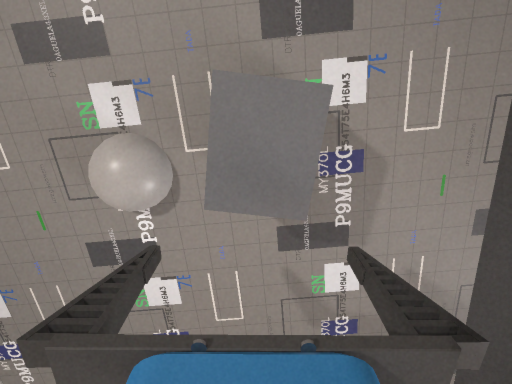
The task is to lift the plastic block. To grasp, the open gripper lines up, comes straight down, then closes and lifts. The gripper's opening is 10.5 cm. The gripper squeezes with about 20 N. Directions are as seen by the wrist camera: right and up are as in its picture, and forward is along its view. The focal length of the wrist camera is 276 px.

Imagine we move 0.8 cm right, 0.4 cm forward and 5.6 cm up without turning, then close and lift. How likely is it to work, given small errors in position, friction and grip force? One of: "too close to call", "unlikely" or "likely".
too close to call

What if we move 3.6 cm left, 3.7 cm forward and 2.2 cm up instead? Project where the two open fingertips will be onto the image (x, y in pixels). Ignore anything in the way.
(127, 208) and (278, 209)

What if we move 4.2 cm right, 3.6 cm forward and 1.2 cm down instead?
(239, 257) and (389, 258)

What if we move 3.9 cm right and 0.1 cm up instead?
(231, 250) and (417, 251)

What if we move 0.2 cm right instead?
(164, 252) and (350, 253)
